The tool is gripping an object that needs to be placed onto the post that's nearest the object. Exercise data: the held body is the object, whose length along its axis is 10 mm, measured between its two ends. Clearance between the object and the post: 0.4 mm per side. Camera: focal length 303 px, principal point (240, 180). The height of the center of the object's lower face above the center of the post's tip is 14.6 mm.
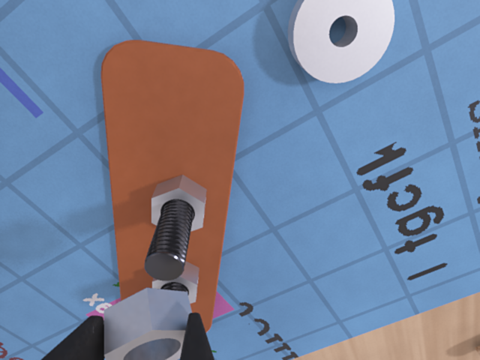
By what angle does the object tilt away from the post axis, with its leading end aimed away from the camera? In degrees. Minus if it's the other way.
-5.4
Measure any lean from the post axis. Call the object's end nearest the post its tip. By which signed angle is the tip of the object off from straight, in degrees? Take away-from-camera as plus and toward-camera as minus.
-5.4°
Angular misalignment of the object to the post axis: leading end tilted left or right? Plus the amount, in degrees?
left, 20.2°
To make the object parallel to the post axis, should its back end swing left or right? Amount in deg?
left, 20.2°
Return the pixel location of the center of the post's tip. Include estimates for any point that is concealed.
(163, 268)
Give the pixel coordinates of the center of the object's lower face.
(148, 311)
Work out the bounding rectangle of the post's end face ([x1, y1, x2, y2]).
[144, 253, 183, 281]
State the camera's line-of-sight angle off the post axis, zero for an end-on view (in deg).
47.1°
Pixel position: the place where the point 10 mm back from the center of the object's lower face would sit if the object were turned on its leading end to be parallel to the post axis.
(137, 350)
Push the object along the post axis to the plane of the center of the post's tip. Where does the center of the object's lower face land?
(159, 267)
